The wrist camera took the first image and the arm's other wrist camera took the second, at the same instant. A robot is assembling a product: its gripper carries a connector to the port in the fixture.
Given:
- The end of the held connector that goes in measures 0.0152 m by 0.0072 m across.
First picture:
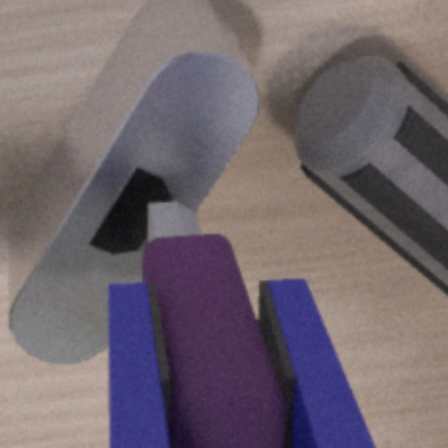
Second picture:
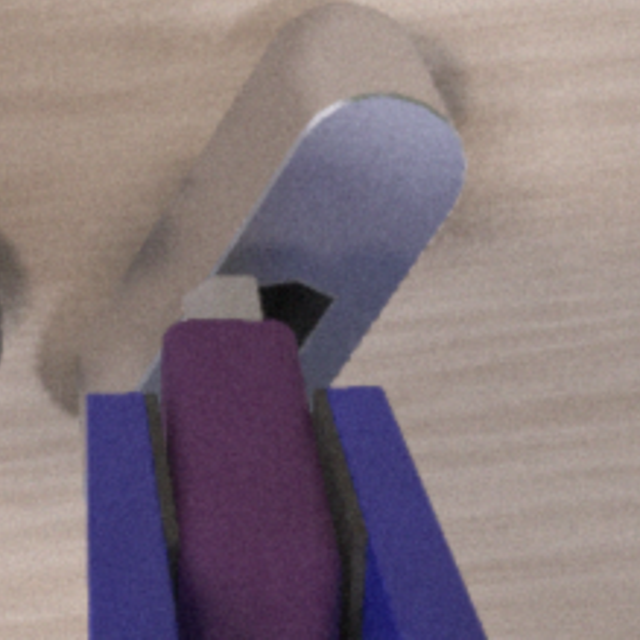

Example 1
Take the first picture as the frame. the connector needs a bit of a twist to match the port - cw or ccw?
cw
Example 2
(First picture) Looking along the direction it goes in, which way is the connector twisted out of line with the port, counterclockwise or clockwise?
It's twisted 29° counterclockwise out of line.
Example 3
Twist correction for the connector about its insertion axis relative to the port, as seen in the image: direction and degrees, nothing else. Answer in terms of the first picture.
clockwise 29°
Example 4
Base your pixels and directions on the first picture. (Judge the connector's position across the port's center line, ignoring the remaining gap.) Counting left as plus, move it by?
4.8 mm
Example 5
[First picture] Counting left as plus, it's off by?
-4.8 mm
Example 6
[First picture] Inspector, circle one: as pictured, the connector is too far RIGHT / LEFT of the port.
Right
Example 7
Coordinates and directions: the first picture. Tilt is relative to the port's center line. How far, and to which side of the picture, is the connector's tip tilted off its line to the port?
2° to the left
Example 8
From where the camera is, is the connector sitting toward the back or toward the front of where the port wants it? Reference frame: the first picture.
back
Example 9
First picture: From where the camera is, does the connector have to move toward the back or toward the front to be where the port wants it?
front
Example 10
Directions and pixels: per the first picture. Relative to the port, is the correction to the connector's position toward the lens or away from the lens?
Toward the lens
